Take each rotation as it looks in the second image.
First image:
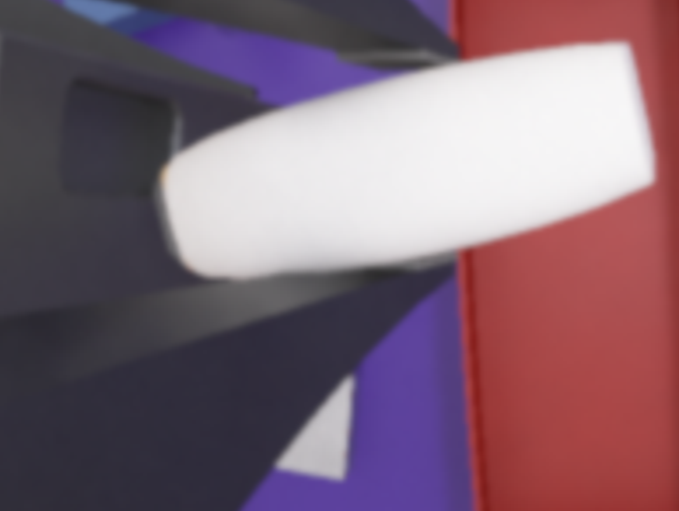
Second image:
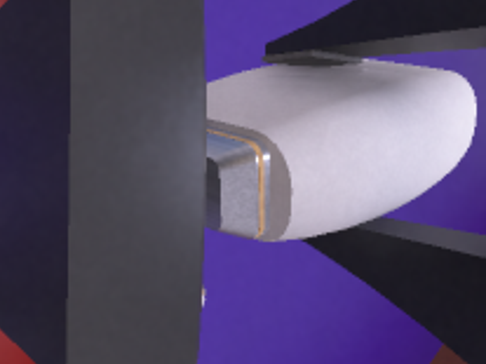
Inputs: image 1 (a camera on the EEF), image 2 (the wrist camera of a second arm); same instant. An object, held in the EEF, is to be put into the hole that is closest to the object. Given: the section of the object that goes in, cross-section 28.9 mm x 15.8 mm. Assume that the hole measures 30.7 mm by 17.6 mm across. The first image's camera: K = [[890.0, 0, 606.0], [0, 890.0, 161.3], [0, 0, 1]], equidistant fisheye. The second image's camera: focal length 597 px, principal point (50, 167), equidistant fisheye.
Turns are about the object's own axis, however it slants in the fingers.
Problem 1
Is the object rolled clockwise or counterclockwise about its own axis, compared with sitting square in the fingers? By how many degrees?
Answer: 8.9° clockwise
